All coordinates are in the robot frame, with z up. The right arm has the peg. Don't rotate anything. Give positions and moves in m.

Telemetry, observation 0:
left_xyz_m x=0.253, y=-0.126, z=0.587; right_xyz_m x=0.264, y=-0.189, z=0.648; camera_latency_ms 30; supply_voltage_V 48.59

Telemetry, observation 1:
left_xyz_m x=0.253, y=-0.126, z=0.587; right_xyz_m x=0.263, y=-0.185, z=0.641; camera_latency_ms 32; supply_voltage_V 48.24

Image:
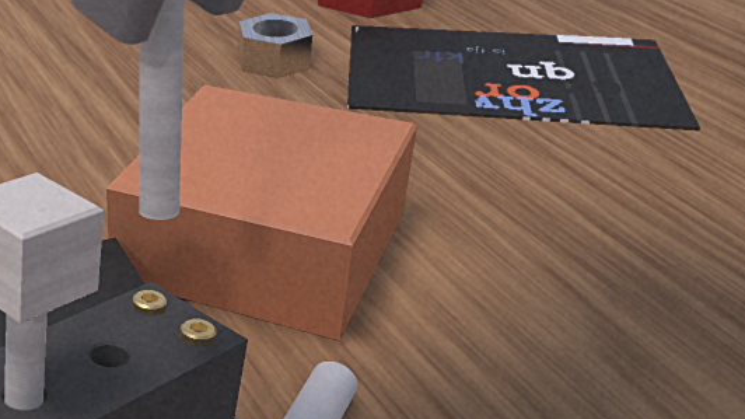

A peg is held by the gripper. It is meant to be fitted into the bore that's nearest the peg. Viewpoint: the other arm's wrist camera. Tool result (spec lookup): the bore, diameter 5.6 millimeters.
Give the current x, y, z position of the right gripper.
x=0.263, y=-0.185, z=0.641
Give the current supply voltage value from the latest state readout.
48.24 V
